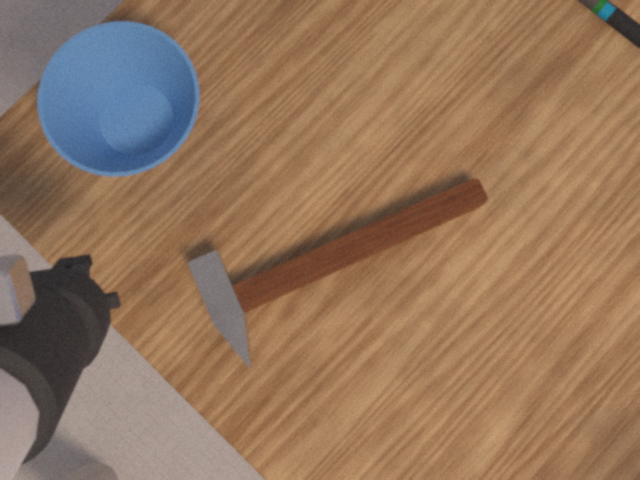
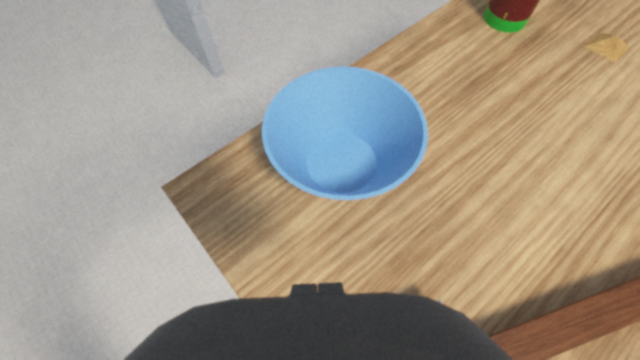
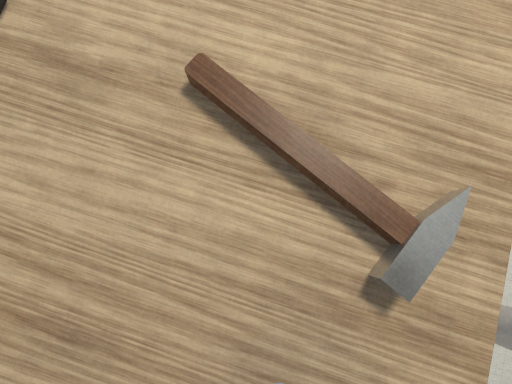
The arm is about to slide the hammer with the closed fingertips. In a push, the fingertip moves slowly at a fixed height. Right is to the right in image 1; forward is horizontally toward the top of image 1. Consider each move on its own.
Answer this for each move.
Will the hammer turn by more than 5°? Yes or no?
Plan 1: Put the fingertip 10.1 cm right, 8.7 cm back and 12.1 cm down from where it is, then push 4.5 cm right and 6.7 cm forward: Yes
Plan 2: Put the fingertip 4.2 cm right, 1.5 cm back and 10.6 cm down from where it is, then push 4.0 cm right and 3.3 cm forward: Yes
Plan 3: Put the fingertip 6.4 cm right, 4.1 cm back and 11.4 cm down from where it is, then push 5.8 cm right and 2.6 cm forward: Yes
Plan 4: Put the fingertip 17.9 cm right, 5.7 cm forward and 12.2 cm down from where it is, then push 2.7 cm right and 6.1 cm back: Yes
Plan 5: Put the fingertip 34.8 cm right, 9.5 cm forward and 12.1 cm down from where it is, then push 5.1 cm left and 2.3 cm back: No
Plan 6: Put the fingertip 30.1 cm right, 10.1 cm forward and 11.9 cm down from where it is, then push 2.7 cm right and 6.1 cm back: Yes
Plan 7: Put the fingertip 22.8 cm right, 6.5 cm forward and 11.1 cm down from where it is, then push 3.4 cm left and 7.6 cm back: Yes
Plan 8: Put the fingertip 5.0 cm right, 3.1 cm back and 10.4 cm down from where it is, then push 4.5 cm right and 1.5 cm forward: No
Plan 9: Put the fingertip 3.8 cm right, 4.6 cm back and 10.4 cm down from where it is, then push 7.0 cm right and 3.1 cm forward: No
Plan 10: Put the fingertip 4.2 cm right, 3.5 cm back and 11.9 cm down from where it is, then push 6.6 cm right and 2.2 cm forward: No
